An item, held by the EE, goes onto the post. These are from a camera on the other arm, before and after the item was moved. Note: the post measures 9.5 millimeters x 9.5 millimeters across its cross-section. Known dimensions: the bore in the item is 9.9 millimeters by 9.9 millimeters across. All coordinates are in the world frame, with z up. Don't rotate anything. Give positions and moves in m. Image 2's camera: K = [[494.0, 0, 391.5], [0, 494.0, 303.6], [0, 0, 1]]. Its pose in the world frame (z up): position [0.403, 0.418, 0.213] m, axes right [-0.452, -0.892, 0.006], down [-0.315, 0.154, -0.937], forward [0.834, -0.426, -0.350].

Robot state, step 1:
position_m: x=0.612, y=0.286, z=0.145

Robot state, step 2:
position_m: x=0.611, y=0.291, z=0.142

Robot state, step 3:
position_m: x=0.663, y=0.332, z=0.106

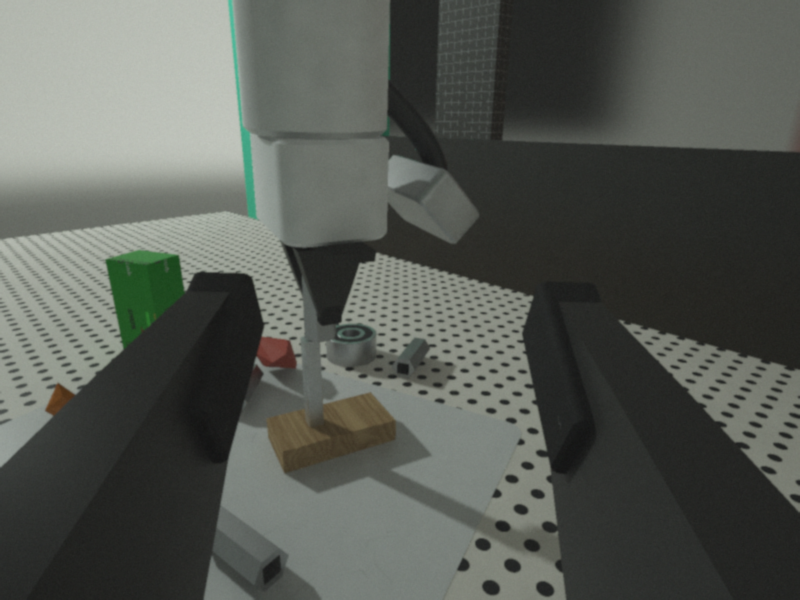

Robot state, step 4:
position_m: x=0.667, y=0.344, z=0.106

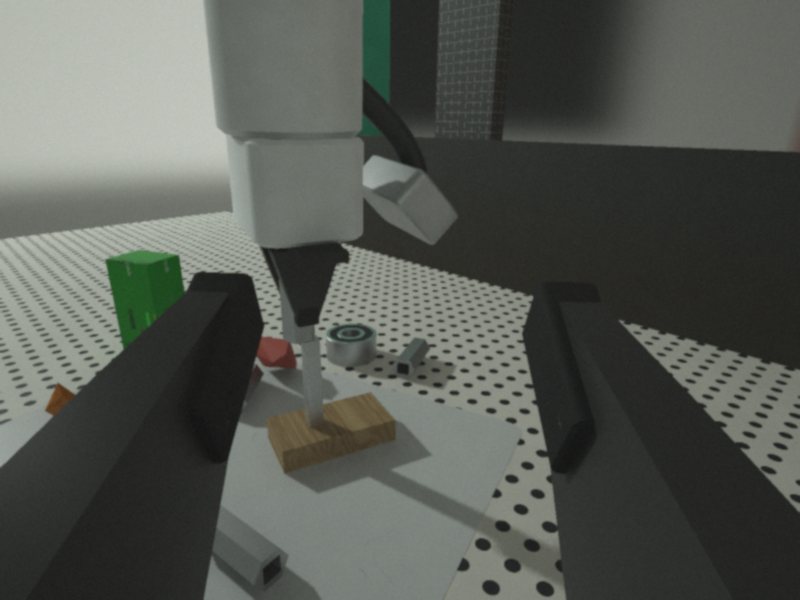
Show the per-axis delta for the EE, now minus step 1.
x=0.055, y=0.058, z=-0.039
